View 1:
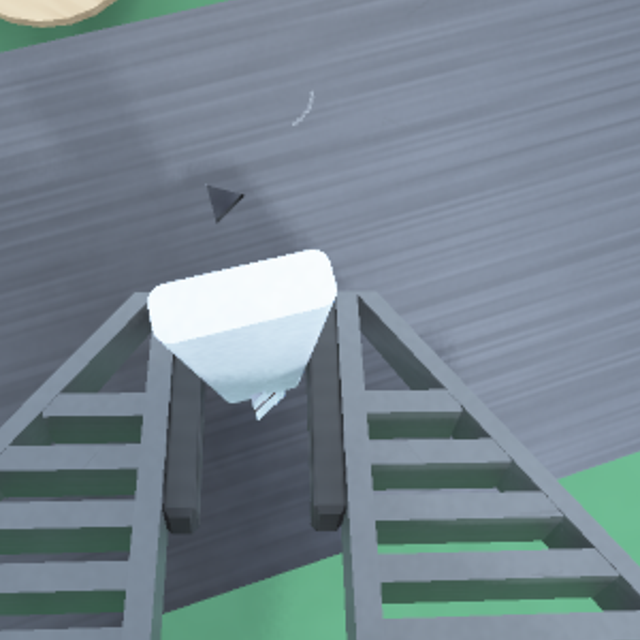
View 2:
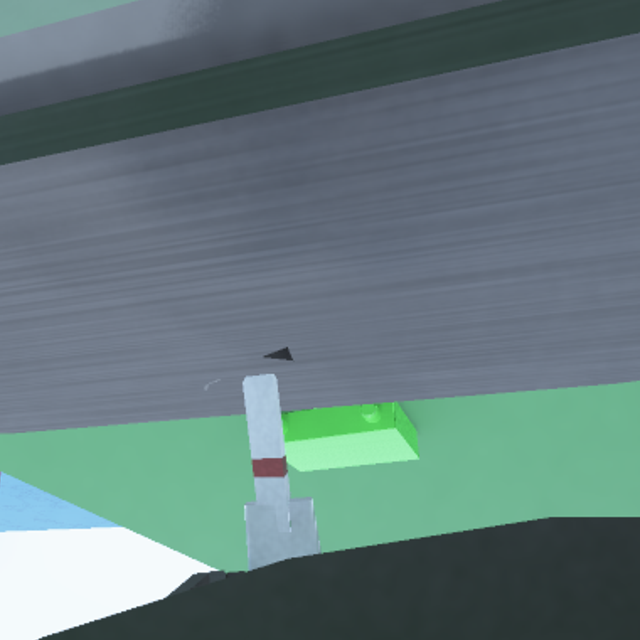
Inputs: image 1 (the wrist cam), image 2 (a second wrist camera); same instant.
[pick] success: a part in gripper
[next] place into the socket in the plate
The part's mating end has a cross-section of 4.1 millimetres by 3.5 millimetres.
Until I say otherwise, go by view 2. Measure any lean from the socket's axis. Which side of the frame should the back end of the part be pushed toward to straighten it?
Left
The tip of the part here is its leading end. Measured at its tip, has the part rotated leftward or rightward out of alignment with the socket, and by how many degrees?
Leftward, 5°
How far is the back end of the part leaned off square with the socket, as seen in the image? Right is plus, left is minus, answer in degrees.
5°
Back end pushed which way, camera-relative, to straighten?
Toward the camera.
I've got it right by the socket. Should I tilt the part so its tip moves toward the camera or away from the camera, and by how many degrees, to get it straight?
Tip away from the camera, 22°
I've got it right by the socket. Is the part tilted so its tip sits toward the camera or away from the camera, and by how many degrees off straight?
Tip toward the camera, 22°
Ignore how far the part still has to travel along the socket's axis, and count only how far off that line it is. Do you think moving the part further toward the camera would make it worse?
Yes
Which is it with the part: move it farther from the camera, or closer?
Move it farther from the camera, 22.0 mm.
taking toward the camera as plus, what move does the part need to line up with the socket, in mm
-22.0 mm
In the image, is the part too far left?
Yes
